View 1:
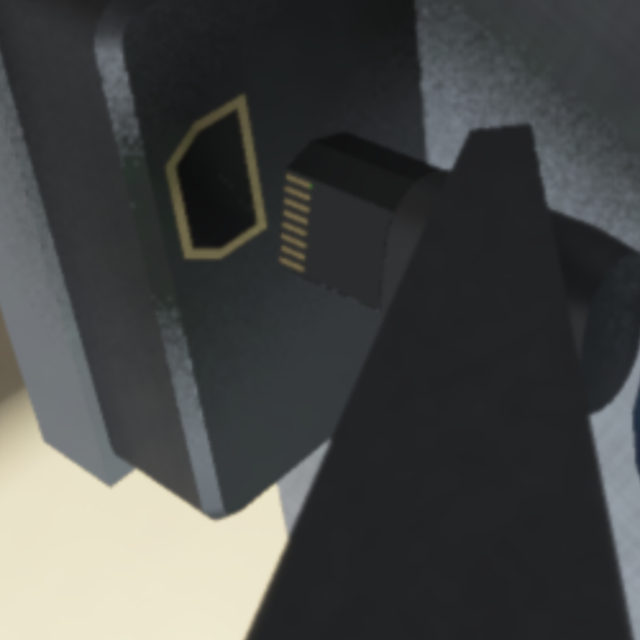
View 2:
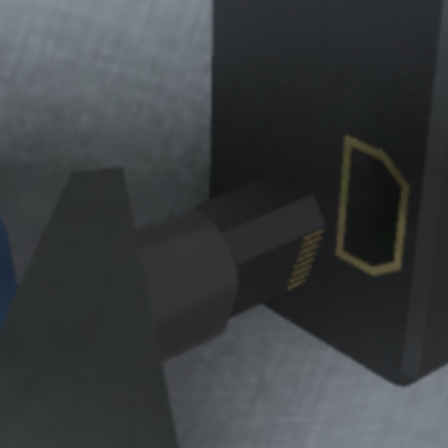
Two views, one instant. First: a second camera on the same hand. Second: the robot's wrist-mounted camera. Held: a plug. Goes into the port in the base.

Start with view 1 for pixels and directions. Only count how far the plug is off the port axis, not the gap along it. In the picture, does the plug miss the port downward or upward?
It misses upward in the picture.

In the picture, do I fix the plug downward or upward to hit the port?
Fix it downward in the picture.

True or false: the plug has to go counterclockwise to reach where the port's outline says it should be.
True.

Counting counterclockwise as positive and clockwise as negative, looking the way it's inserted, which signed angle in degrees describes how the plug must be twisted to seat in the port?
18°

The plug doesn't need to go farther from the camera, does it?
No, it doesn't.

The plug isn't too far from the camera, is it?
Yes, it is.

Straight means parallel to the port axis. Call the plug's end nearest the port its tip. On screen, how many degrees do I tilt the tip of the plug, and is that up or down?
4°, up

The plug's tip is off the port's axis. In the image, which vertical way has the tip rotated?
Down

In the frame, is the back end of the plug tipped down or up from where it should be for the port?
up
